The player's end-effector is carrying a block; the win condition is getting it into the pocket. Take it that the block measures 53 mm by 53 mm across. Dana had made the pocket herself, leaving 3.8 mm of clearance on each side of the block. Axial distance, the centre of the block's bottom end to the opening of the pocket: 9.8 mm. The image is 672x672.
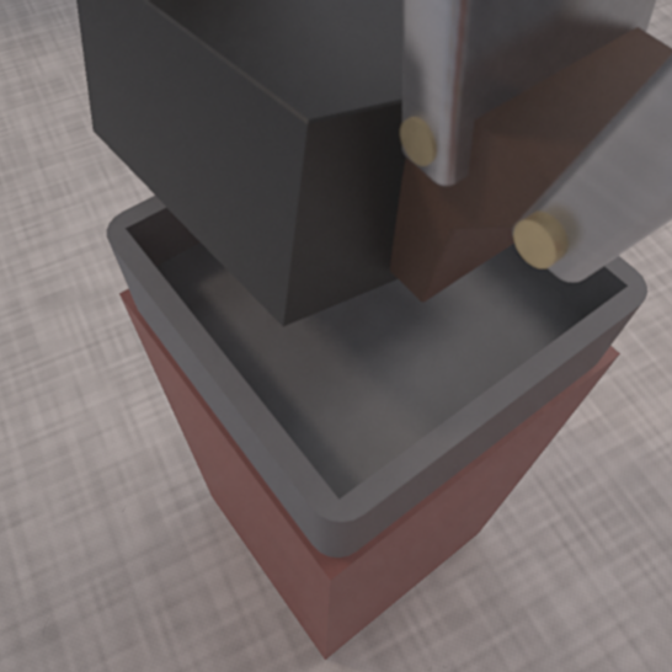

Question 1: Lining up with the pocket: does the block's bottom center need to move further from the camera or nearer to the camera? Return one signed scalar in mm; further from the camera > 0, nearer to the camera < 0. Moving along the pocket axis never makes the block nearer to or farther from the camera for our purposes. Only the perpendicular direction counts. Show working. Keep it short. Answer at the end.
Bottom at (321, 176), pocket at (371, 256)
Gap along the axis ≈ 9.8 mm
Pushed straight in, it lands at (321, 217)
Its miss has a component of 36.1 px further from the camera
Scale that way ≈ 4.47 px/mm
Offset = 36.1 / 4.47 = 8.1 mm
So: -8.1
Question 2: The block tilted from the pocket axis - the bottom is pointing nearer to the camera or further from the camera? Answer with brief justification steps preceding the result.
If it were straight, the block would be seen about 46° from end-on
It's seen about 60° from end-on
Its back end leans 60 - 46 = 14° further from the camera, so its bottom points nearer to the camera
So: Nearer
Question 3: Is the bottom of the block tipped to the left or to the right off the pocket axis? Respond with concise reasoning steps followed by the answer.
Bottom at (321, 176)
20 mm back along its center line: (339, 48)
If it were straight, that would be at (321, 65)
The difference has a component of 16.7 px to the right
At about 7.24 px/mm, that's 16.7 / 7.24 = 2.3 mm
Its back end leans asin(2.3 / 20) = 7° that way, so its bottom points to the left
So: Left
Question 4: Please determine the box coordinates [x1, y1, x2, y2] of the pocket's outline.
[125, 90, 628, 499]
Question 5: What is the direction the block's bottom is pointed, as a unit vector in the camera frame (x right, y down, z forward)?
[-0.14, 0.68, 0.72]
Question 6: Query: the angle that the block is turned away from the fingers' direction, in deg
17 deg
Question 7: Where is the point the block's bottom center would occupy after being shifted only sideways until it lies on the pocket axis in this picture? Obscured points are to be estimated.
(375, 216)
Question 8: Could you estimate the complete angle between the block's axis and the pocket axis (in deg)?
16 deg
